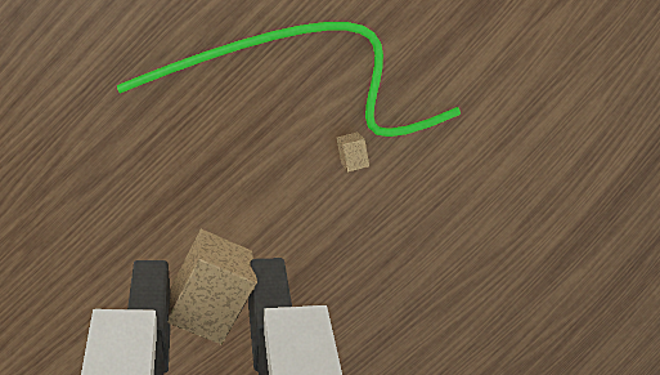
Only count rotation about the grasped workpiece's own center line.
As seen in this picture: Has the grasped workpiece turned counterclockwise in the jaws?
No
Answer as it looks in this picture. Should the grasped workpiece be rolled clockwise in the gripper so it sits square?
No
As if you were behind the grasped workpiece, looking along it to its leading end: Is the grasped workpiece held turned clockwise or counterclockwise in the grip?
Clockwise
